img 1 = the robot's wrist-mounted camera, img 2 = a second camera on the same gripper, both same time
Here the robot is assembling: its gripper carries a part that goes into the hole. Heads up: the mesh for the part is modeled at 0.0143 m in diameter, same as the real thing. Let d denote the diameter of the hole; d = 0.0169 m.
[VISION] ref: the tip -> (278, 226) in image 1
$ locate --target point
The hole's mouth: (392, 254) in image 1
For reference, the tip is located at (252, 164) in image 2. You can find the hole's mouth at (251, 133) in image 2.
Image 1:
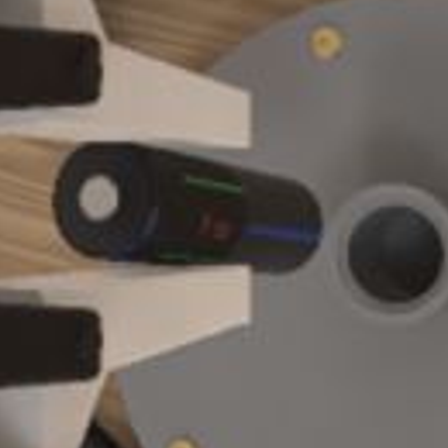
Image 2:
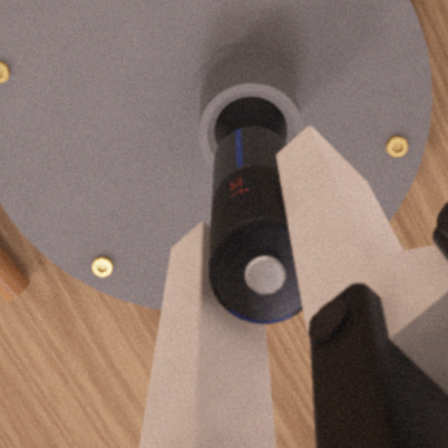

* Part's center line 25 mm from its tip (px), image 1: (201, 213)
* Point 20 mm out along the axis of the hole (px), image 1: (361, 258)
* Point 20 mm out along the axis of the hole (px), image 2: (254, 167)
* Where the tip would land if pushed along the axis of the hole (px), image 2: (246, 96)
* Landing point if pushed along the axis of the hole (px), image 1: (351, 223)

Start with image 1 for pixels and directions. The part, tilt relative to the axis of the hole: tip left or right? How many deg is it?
5° right

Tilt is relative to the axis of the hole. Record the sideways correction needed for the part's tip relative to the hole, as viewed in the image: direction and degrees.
Left, 5°

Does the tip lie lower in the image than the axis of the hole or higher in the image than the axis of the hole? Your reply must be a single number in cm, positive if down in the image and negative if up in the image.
-0.53

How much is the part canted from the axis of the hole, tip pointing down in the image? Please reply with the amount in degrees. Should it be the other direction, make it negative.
4

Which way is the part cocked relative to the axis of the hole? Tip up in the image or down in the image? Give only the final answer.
Down

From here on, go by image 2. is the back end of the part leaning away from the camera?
no

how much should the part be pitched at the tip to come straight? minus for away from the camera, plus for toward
+7°
